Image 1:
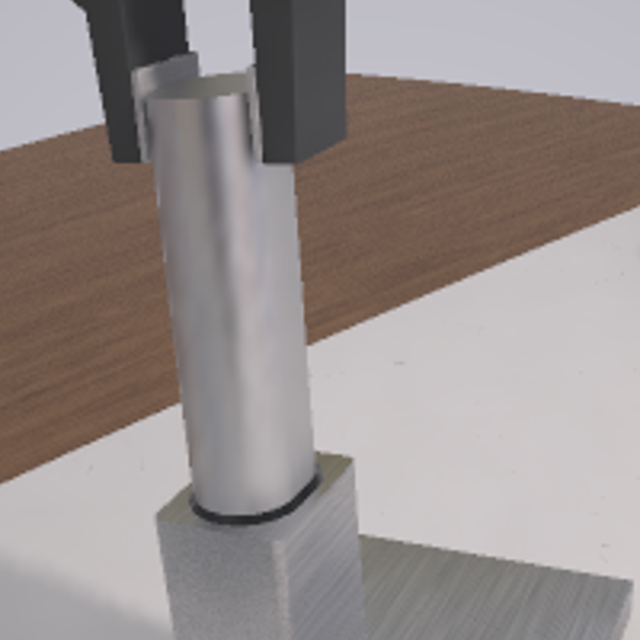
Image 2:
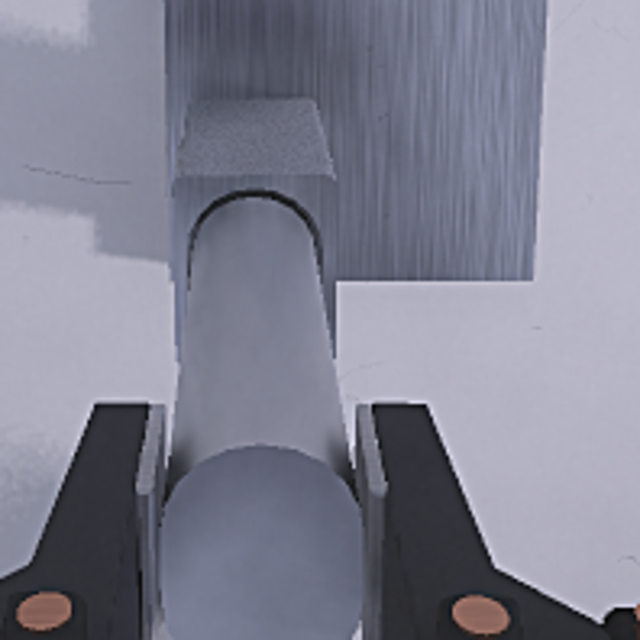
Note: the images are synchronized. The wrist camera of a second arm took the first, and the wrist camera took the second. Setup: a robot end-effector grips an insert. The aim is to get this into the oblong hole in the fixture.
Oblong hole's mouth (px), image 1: (256, 487)
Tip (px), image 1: (255, 480)
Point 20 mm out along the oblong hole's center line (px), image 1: (247, 401)
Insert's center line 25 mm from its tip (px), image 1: (244, 371)
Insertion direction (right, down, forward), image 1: [0.05, 0.88, 0.47]
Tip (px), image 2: (254, 275)
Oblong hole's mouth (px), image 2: (255, 273)
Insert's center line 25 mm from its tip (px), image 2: (255, 335)
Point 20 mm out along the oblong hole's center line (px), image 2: (256, 320)
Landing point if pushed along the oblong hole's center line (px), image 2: (253, 272)
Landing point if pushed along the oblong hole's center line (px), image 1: (256, 486)

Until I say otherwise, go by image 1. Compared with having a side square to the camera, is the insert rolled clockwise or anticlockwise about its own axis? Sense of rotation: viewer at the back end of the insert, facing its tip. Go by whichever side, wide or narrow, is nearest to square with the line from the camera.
Clockwise
